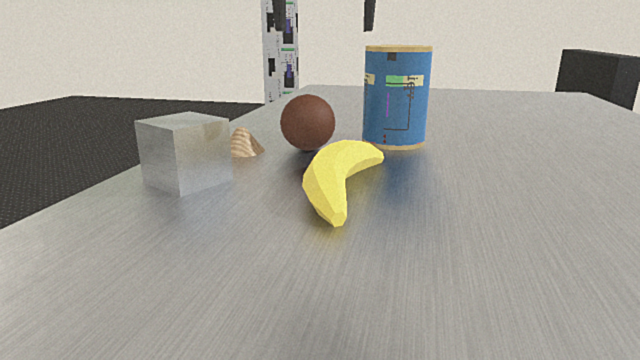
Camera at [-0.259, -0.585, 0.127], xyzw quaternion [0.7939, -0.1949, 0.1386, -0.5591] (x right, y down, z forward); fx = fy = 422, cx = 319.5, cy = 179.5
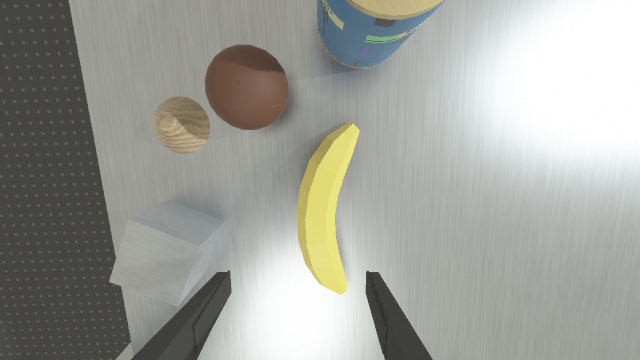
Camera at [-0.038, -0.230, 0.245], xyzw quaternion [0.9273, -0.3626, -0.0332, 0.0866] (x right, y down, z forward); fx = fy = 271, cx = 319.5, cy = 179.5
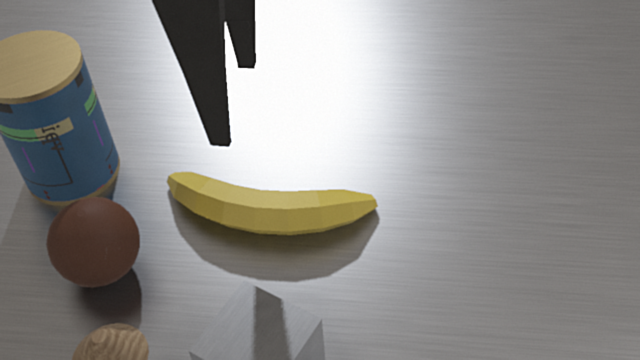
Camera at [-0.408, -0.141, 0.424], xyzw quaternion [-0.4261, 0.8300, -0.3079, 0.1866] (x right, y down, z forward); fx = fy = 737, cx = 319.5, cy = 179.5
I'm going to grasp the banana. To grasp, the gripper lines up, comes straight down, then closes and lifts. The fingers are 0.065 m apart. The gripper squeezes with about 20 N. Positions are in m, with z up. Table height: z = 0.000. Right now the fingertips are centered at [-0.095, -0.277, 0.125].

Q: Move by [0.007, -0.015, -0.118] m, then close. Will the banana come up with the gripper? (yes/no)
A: yes
